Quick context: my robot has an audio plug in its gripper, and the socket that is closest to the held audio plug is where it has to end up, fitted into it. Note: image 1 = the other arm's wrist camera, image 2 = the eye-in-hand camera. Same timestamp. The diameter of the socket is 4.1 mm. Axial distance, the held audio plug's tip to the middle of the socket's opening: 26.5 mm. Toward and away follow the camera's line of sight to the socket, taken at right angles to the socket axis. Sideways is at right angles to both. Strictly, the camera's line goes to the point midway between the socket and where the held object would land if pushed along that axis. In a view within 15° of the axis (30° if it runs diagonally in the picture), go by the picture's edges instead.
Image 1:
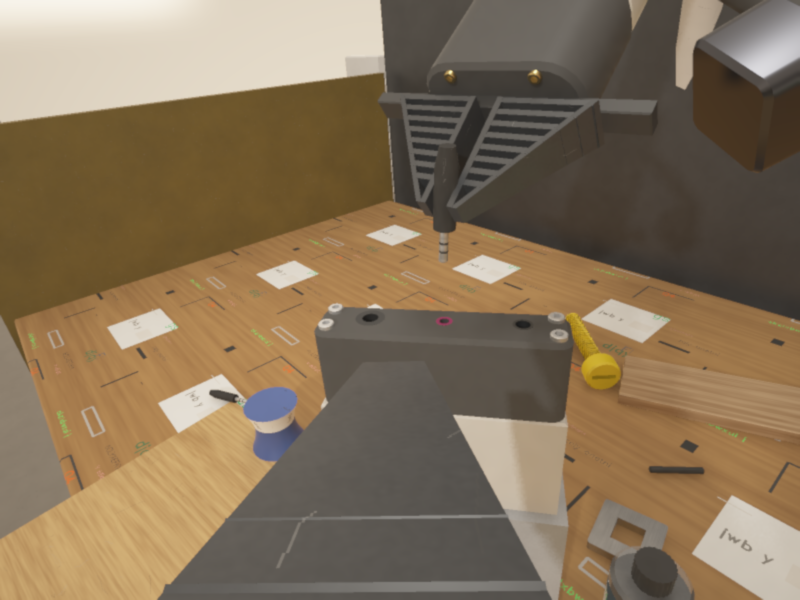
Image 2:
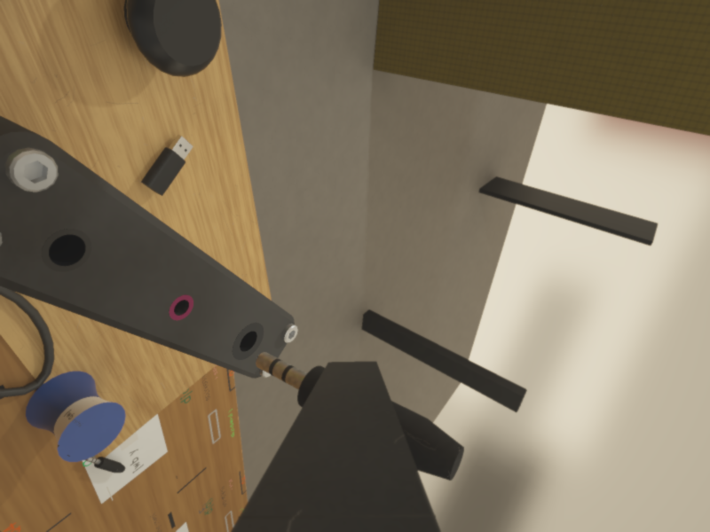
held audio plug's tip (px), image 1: (443, 261)
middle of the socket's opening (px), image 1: (444, 321)
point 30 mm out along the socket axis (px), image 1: (442, 252)
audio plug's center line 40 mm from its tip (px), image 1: (447, 157)
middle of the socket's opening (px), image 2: (181, 307)
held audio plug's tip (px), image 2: (260, 358)
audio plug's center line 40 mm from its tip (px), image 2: (434, 451)
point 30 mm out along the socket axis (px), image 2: (272, 368)
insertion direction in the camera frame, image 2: [-0.81, -0.37, 0.46]
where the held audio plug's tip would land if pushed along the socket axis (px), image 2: (181, 306)
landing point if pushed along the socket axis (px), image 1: (444, 321)

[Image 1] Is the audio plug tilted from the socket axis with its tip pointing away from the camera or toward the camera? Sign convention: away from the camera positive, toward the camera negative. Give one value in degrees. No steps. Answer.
+5

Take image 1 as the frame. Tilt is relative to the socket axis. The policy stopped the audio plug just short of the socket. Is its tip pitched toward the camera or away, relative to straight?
Its tip is pitched away from the camera.

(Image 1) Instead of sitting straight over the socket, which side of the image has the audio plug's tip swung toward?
Left

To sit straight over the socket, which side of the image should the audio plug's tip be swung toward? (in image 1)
Right

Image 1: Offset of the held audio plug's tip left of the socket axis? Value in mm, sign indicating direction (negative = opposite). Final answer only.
-0.2

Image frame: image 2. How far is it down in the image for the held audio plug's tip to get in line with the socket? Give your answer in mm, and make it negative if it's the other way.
+0.2
